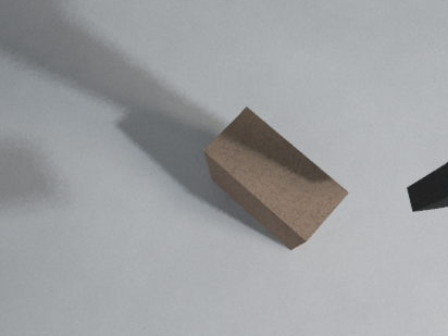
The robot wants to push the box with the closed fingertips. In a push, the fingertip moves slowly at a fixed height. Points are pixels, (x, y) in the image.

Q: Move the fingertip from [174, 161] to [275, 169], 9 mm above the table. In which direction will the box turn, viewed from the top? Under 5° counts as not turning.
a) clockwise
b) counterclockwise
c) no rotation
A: a
